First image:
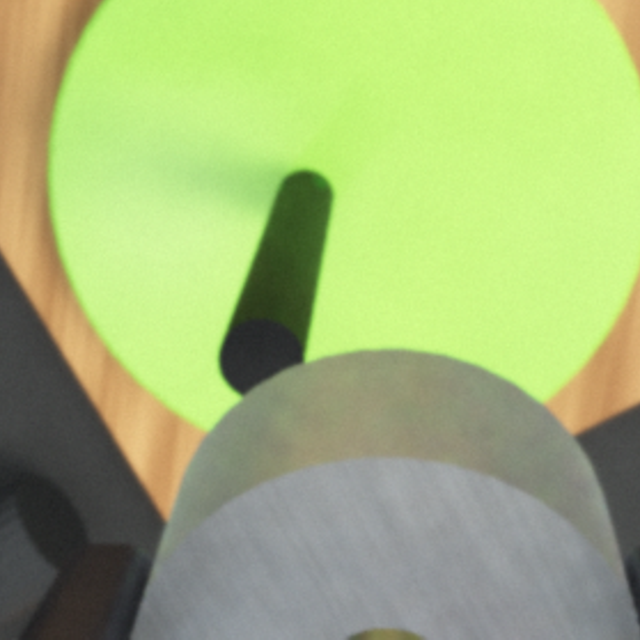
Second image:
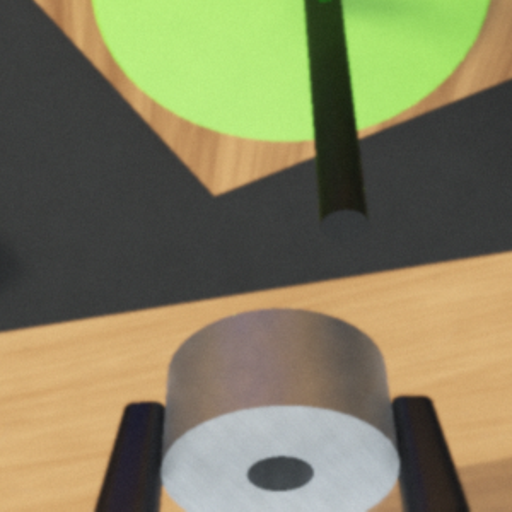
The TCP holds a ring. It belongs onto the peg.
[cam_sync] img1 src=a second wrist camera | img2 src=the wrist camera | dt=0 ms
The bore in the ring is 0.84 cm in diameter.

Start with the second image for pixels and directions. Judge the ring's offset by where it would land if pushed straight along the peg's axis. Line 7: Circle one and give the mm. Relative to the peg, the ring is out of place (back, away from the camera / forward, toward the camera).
Forward, toward the camera, 3 mm
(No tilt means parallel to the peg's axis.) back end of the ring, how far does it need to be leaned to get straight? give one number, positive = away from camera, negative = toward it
+4°
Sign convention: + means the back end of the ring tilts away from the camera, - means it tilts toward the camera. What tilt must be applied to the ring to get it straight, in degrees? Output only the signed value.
+4
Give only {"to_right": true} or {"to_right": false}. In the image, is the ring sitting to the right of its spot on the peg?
{"to_right": false}
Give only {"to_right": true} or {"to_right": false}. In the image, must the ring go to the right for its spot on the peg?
{"to_right": true}
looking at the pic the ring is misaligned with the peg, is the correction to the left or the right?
to the right
